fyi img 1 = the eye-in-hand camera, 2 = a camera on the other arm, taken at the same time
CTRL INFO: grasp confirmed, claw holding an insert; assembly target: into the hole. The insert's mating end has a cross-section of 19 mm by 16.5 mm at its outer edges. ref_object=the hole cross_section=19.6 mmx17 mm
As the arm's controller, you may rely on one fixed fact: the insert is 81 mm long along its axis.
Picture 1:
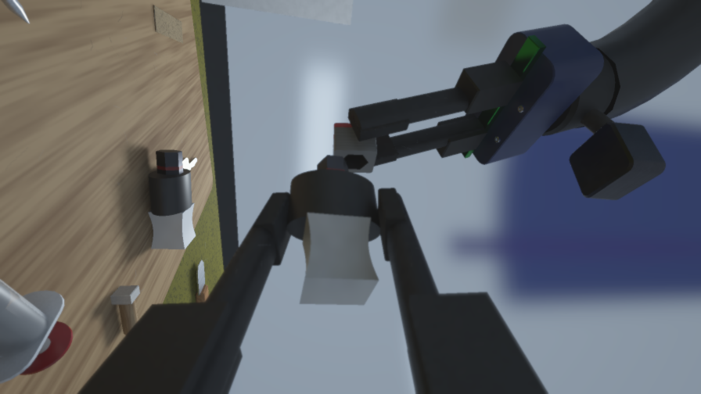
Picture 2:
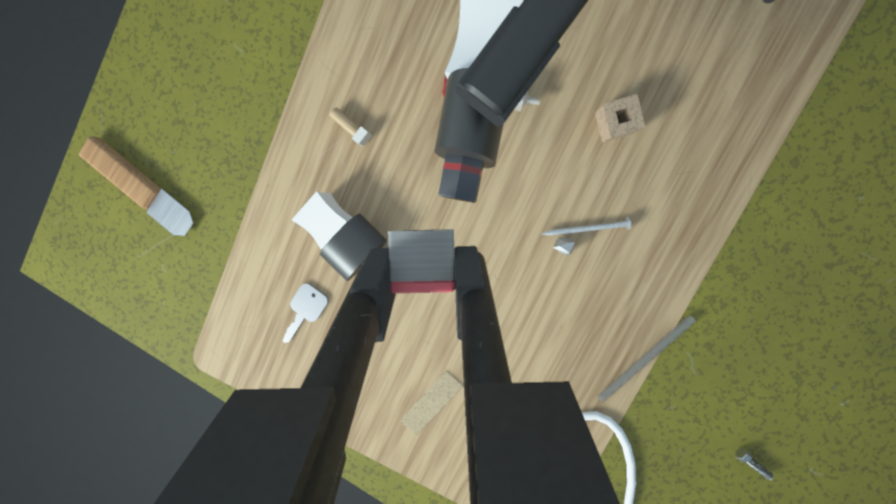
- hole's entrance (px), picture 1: (354, 162)
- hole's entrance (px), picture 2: (423, 230)
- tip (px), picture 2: (457, 199)
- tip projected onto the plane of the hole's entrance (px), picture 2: (458, 228)

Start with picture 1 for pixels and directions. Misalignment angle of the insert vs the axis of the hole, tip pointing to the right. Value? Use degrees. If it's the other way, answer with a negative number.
-2

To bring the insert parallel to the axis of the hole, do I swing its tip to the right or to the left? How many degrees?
2 deg right
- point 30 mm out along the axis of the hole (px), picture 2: (421, 156)

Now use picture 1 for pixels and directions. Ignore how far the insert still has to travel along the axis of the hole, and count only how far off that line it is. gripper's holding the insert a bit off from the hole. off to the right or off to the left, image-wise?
to the left
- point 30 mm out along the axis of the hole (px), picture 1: (355, 201)
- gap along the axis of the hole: 13.2 mm
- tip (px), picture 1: (332, 165)

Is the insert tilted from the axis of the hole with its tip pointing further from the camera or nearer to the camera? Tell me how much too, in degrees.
12 deg further

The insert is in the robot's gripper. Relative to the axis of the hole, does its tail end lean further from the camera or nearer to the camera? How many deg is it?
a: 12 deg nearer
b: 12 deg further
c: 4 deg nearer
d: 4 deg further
a
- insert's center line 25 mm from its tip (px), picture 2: (468, 143)
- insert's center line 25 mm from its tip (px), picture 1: (333, 196)
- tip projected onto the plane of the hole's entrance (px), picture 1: (332, 147)

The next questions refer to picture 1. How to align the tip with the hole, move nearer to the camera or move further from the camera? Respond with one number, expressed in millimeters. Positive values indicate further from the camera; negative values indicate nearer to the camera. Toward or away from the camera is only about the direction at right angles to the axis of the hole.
+15.7

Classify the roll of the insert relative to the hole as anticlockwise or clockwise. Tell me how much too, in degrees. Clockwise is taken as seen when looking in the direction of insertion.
8 deg clockwise

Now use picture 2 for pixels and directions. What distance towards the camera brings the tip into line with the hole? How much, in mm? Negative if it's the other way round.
+14.4

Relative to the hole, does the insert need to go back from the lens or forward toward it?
Forward toward the lens, 14.4 mm.

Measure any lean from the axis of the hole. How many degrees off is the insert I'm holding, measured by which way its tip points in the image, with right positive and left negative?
-12°

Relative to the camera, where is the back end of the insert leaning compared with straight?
Toward the camera

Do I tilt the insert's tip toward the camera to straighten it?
Yes.
